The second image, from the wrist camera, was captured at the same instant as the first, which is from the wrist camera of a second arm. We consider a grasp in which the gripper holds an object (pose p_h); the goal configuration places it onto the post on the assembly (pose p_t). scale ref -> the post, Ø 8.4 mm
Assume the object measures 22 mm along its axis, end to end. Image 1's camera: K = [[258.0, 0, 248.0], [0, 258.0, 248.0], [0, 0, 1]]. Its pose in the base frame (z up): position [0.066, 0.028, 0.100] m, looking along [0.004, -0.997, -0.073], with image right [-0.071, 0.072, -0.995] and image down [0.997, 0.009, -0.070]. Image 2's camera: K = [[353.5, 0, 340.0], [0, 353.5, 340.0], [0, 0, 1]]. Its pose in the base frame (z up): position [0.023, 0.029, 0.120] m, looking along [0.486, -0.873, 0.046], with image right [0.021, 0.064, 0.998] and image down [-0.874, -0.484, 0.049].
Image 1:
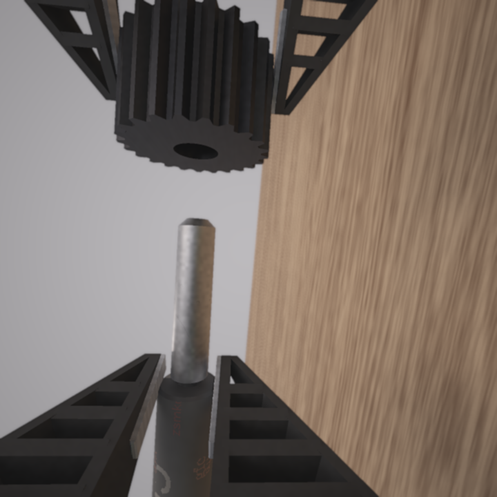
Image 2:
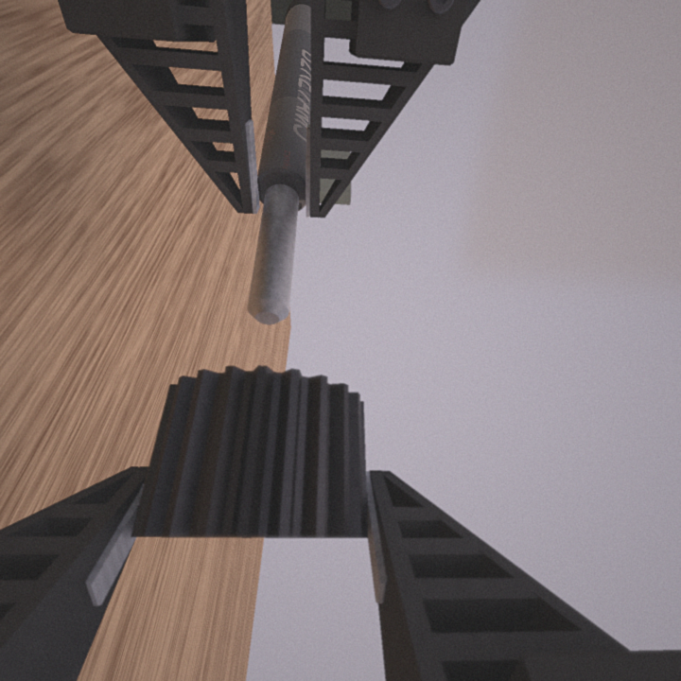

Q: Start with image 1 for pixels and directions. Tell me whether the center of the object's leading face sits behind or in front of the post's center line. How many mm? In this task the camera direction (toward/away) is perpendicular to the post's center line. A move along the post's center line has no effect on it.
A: 4.2 mm behind
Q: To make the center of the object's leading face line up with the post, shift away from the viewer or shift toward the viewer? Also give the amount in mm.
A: 4.2 mm toward
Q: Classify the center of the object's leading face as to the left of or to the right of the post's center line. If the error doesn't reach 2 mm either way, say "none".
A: none
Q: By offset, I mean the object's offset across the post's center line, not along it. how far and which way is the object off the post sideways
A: 1.1 mm left
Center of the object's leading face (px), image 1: (196,151)
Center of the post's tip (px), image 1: (197,219)
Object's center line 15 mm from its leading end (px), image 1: (199,90)
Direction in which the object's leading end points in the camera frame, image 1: [-0.05, 1.00, 0.01]
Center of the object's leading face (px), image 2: (269,404)
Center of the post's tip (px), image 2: (267,318)
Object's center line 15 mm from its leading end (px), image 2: (260,490)
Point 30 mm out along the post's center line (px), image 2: (247,476)
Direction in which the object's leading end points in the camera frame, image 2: [0.00, -0.87, 0.48]
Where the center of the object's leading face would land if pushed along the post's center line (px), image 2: (277,329)
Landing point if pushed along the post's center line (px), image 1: (192,220)
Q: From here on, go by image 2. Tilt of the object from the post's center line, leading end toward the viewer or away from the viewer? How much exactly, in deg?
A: 0°
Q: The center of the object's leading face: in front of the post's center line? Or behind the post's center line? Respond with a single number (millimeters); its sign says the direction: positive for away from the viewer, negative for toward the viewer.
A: 3.7
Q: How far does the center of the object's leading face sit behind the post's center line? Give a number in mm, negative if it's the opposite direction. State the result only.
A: 3.7
